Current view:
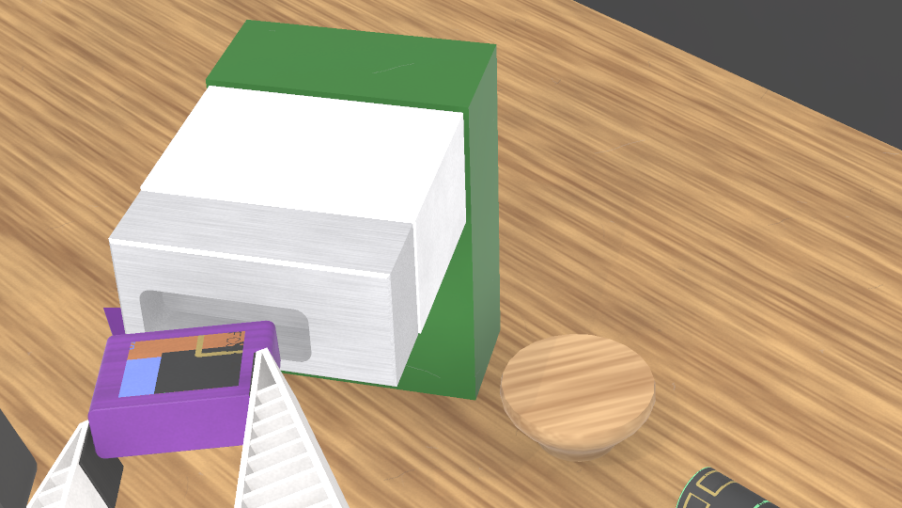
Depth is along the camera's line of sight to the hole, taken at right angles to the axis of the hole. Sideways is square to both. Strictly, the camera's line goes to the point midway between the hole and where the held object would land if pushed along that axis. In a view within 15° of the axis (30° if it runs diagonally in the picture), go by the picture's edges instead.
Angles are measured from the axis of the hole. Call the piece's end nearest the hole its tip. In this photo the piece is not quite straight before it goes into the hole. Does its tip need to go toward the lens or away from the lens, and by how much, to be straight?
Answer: Toward the lens, 15°
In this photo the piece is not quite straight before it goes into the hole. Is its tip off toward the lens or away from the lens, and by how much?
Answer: Away from the lens, 15°
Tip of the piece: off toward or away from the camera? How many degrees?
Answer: Away, 15°
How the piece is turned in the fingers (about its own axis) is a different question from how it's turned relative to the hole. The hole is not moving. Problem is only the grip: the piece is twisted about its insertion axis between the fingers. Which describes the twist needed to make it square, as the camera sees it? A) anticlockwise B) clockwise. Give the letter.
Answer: A
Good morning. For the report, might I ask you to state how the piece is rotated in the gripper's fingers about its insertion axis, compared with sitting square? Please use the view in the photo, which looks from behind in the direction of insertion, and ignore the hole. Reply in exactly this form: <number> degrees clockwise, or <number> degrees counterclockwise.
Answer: 19 degrees clockwise
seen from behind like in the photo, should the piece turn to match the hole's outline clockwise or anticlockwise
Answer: clockwise
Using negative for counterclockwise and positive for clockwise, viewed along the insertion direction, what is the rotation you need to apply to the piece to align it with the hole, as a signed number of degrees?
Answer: +4°
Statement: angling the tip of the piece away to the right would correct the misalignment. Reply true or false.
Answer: true
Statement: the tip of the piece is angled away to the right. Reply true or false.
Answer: false
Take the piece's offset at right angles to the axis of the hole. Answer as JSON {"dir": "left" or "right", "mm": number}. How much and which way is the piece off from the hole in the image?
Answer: {"dir": "left", "mm": 4.2}
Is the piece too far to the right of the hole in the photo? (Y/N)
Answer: N
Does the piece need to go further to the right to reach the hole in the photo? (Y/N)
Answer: Y
